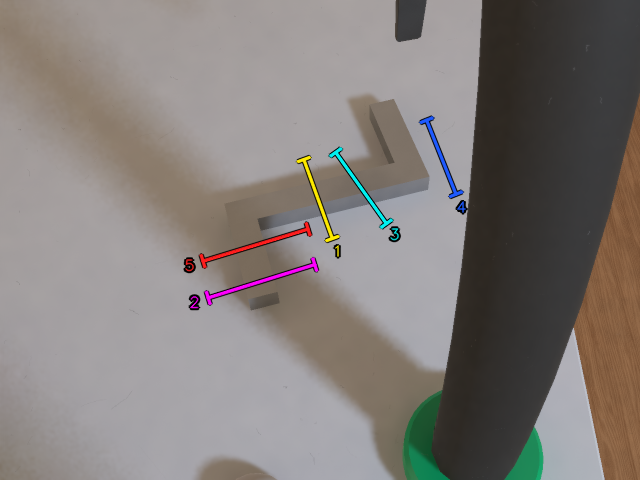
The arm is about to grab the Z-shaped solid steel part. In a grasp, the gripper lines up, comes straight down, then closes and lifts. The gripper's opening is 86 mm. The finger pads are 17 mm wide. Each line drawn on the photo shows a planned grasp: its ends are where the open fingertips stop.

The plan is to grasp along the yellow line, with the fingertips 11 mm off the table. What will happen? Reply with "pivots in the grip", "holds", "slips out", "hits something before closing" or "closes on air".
holds
